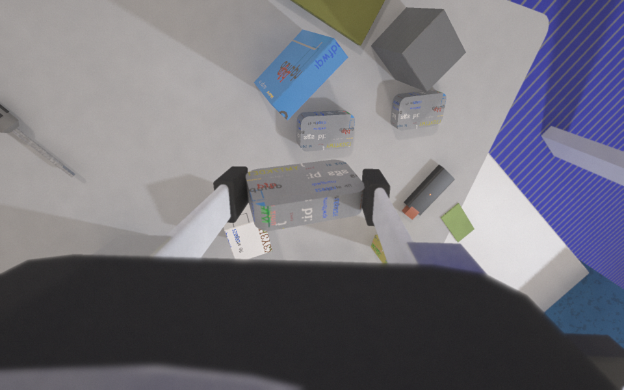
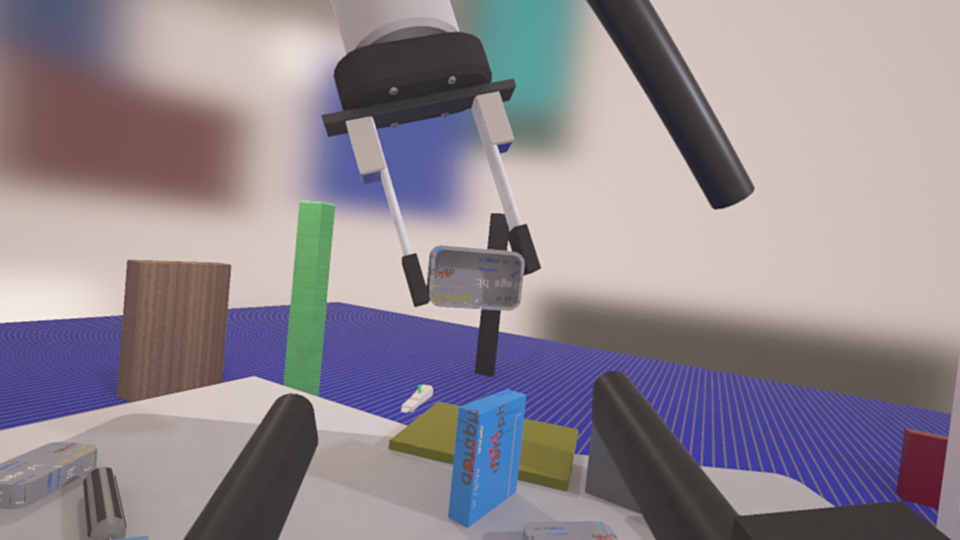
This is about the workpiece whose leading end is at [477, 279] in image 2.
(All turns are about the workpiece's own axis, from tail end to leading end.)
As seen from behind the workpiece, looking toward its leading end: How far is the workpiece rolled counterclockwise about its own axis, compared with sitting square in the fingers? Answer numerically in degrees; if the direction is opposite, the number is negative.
+20

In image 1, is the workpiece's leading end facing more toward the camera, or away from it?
Away

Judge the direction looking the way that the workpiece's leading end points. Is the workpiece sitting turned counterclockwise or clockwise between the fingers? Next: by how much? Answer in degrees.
20° counterclockwise

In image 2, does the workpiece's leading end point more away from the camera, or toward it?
Toward

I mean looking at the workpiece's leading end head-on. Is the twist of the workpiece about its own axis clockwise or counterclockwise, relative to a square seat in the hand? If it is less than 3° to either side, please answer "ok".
Clockwise

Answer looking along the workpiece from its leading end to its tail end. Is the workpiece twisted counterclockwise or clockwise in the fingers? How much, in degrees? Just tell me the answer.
20° clockwise
